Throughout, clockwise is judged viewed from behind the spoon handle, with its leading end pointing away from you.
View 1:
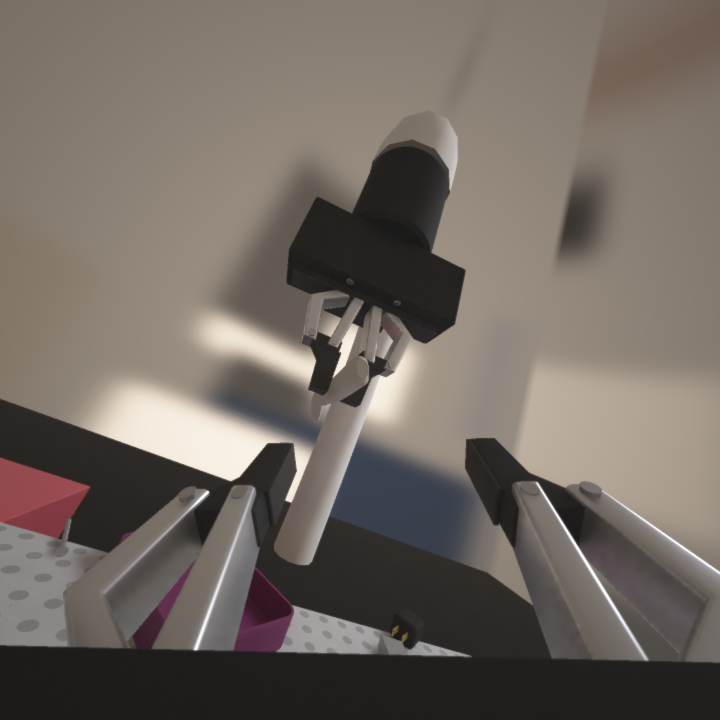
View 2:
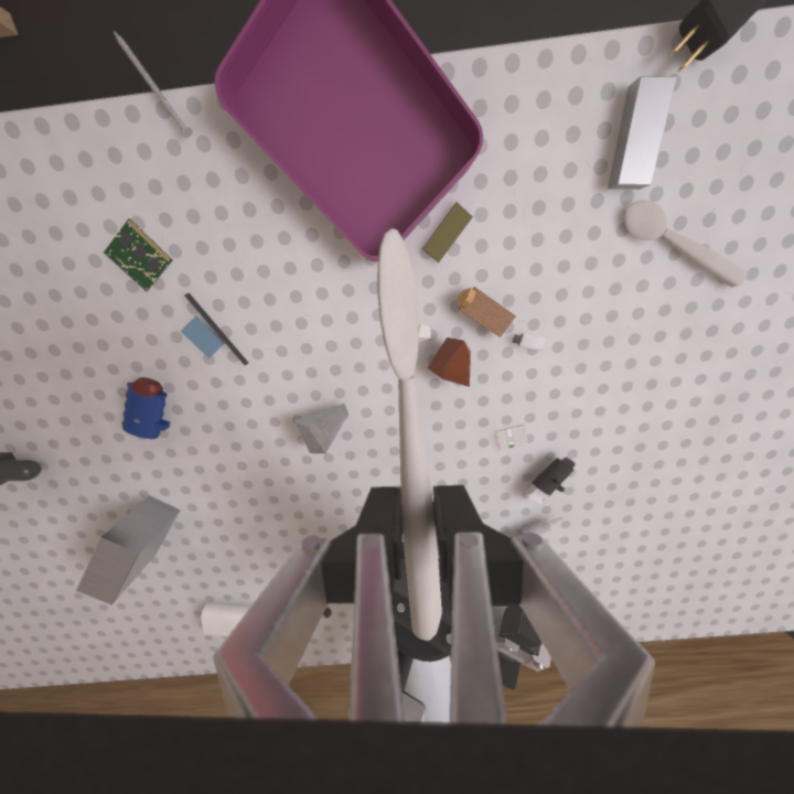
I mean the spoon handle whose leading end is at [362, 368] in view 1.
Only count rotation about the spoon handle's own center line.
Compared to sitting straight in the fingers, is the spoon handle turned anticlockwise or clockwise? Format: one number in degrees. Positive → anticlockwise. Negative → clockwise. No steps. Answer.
-19

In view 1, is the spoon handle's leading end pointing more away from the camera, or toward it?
toward

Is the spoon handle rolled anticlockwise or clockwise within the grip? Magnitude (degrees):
clockwise, 19°
